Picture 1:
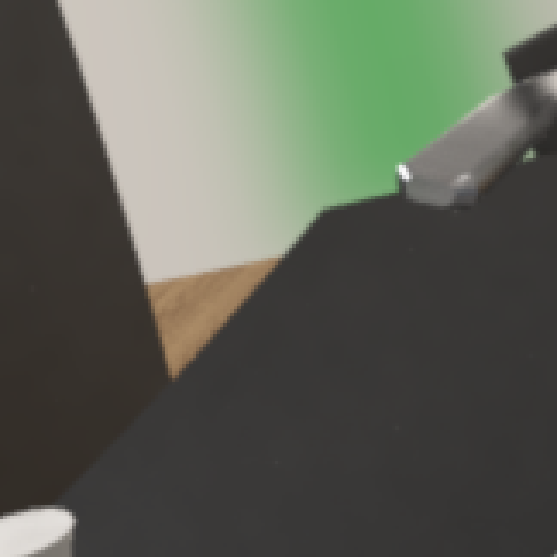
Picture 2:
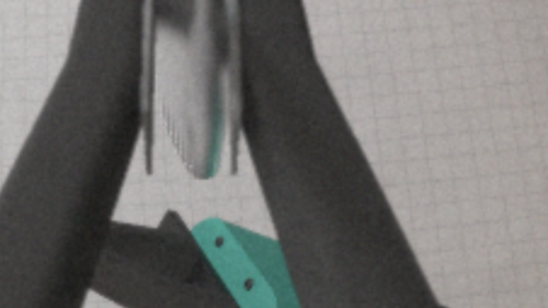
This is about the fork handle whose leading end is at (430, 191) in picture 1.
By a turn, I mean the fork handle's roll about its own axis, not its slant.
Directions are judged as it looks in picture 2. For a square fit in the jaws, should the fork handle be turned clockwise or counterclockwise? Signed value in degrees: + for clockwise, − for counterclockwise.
28
